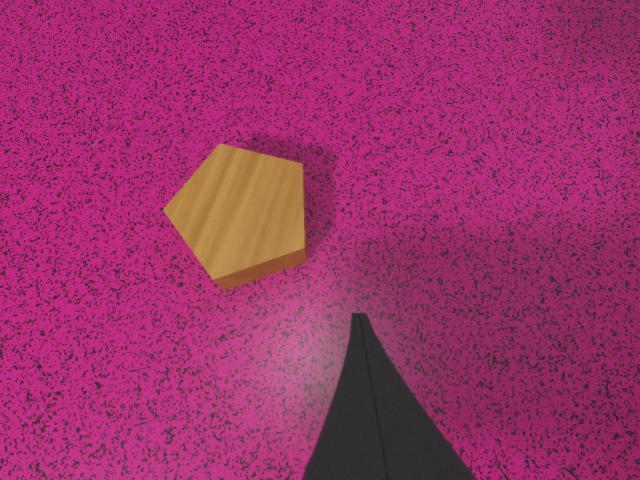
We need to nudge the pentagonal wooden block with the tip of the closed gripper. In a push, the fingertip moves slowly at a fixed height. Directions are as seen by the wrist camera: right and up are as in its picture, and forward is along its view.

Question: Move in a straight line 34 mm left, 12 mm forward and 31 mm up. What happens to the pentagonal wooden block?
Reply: It slides along with almost no turn.
